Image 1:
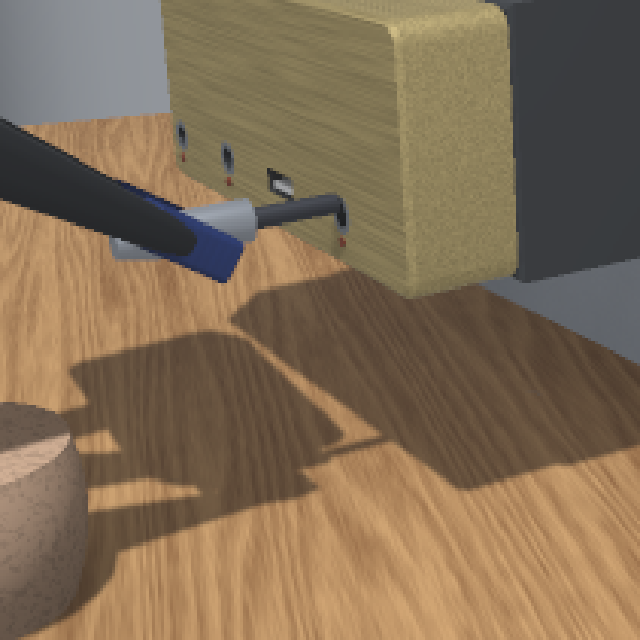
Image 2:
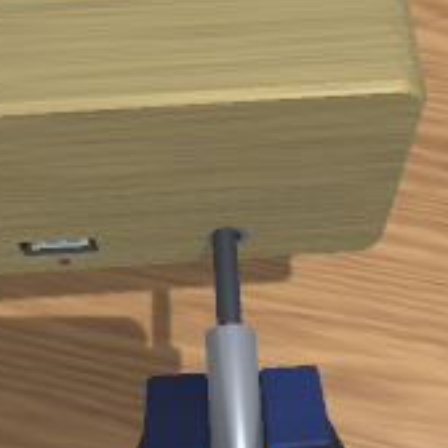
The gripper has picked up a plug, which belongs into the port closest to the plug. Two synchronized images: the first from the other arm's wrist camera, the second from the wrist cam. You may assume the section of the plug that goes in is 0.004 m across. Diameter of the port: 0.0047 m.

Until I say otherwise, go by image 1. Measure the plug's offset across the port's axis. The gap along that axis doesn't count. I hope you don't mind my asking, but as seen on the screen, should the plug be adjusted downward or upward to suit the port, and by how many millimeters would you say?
Downward, 2 mm

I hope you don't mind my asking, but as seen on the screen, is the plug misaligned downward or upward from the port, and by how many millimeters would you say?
Upward, 2 mm
